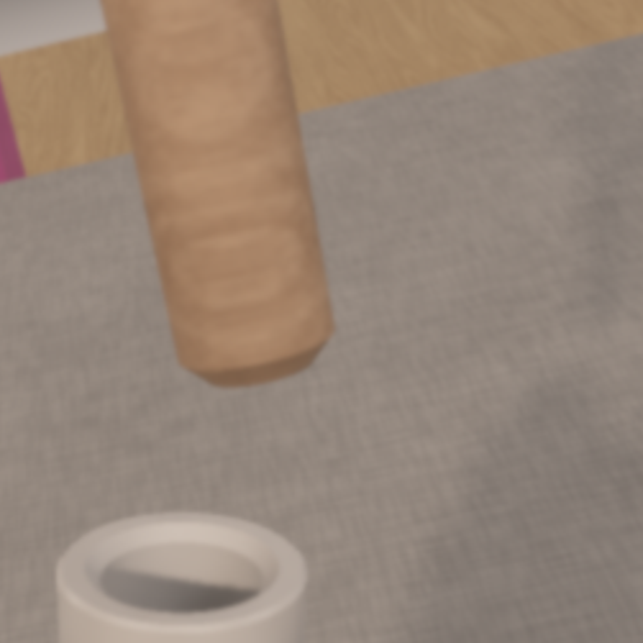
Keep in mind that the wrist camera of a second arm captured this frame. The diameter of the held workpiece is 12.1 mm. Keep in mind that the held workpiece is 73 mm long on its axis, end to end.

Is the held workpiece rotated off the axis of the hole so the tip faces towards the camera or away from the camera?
Towards

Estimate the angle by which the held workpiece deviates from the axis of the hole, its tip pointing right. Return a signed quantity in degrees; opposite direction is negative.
+12

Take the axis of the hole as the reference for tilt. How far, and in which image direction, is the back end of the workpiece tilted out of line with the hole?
12° to the left

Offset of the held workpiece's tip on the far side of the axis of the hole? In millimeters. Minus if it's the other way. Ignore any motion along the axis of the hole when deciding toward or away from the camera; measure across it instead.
+4.5

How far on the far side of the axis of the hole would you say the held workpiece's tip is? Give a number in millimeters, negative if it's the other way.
+4.5
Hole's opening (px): [181, 565]
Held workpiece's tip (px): [261, 370]
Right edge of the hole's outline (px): [264, 566]
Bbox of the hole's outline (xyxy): [100, 529, 263, 605]
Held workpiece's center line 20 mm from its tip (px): [207, 95]
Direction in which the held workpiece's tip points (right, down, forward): [0.21, 0.87, 0.44]
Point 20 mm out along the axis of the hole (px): [181, 317]
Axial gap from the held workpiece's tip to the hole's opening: 14.3 mm
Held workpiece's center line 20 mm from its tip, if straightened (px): [268, 94]
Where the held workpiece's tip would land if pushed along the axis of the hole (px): [256, 540]
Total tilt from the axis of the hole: 14 degrees
